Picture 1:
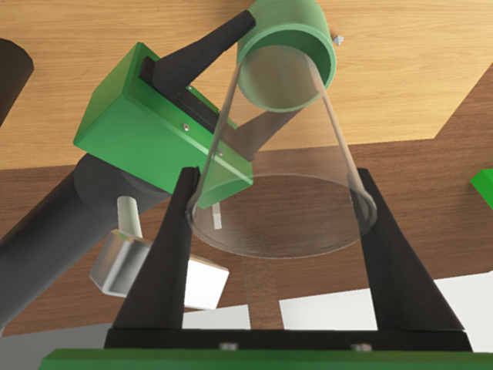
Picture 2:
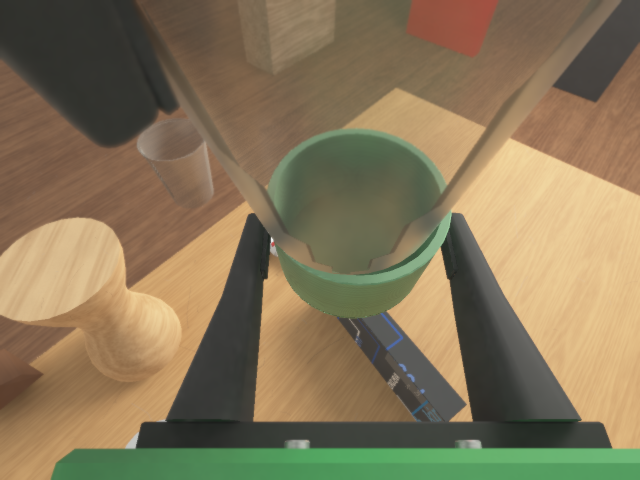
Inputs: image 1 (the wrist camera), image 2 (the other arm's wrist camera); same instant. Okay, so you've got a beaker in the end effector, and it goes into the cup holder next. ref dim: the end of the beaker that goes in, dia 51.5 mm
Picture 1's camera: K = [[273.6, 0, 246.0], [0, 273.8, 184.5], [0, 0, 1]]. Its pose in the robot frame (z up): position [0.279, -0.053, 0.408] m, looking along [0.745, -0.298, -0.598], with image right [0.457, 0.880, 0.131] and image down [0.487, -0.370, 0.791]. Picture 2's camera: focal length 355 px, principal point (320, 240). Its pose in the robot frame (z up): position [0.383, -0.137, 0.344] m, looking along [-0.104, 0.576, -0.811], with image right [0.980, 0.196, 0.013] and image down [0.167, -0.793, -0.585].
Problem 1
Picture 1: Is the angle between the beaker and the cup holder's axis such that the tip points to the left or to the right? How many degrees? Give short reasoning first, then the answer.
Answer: Tip at (274, 88)
50 mm back along its center line: (275, 154)
If it were straight, that would be at (278, 155)
The difference has a component of 2.4 px to the left
At about 2.09 px/mm, that's 2.4 / 2.09 = 1.1 mm
Its back end leans asin(1.1 / 50) = 1° that way, so its tip points to the right
Answer: right, 1°
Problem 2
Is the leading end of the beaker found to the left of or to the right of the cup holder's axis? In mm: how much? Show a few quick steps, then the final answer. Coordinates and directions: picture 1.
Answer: Tip at (274, 88), cup holder at (285, 74)
Gap along the axis ≈ 12.2 mm
Pushed straight in, it lands at (273, 75)
Its miss has a component of 11.5 px to the left
Scale that way ≈ 1.67 px/mm
Offset = 11.5 / 1.67 = 6.9 mm
Answer: left, 6.9 mm
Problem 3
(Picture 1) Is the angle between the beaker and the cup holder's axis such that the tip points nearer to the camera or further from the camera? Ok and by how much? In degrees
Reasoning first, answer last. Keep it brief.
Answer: If it were straight, the beaker would be seen about 38° from end-on
It's seen about 37° from end-on
Its back end leans 38 - 37 = 1° nearer to the camera, so its tip points further from the camera
Answer: further, 1°
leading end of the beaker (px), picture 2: (348, 190)
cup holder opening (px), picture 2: (357, 197)
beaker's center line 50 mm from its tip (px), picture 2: (353, 12)
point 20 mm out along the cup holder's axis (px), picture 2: (363, 156)
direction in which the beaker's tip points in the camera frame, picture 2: [0.05, 0.44, 0.90]
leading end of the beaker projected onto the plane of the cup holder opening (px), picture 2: (346, 212)
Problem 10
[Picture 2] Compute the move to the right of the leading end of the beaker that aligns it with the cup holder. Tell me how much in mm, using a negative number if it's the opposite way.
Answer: 3.1
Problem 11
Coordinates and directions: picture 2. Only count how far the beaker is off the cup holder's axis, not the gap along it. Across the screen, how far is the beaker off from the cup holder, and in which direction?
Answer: 3.1 mm to the left
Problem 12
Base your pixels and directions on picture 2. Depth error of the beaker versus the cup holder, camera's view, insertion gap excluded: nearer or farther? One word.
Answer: nearer
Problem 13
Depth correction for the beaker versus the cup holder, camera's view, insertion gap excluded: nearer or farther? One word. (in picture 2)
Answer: farther
